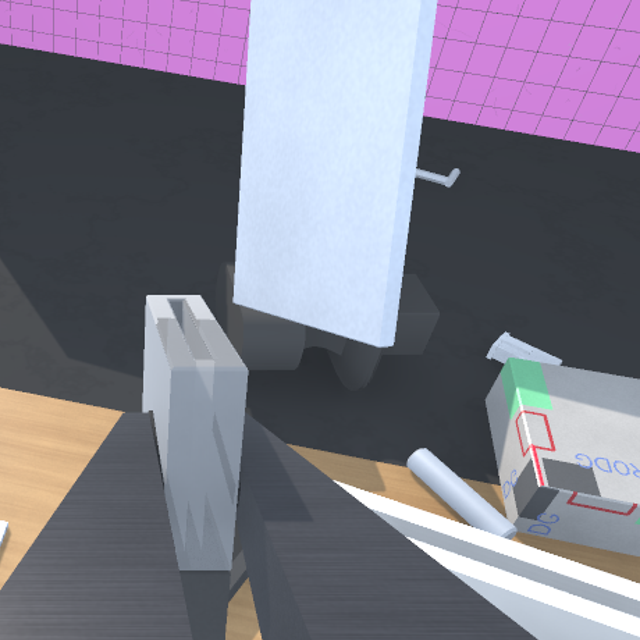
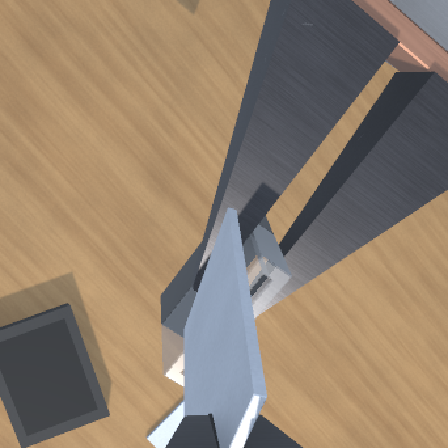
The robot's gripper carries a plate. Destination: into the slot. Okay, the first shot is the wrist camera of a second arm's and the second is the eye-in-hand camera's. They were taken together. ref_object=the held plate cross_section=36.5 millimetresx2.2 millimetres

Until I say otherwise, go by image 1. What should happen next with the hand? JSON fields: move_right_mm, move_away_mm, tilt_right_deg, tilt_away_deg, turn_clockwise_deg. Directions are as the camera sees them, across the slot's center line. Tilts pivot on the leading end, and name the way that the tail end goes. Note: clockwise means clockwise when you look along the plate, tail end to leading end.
{"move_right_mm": -17.2, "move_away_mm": 8.3, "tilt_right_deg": 1, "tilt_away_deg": -4, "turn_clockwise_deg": 19}

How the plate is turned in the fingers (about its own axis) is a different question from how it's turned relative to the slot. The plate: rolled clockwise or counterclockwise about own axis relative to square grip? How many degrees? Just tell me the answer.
Clockwise, 15.5°
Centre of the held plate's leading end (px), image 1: (301, 321)
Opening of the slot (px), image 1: (188, 324)
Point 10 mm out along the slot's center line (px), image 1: (192, 264)
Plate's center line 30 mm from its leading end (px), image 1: (320, 103)
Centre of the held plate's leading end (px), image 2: (208, 272)
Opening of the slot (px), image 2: (225, 328)
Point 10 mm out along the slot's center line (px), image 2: (228, 345)
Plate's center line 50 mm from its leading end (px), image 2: (215, 380)
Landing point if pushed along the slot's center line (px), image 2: (207, 267)
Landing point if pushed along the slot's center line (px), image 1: (299, 345)

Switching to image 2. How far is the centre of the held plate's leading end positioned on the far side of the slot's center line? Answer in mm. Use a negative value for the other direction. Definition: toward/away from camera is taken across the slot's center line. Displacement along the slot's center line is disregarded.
-19

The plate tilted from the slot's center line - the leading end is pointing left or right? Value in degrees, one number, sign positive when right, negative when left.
3.0

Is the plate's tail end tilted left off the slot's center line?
Yes

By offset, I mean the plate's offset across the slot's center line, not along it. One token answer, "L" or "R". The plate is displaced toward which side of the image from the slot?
L

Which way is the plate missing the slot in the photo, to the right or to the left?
It's missing it to the left.
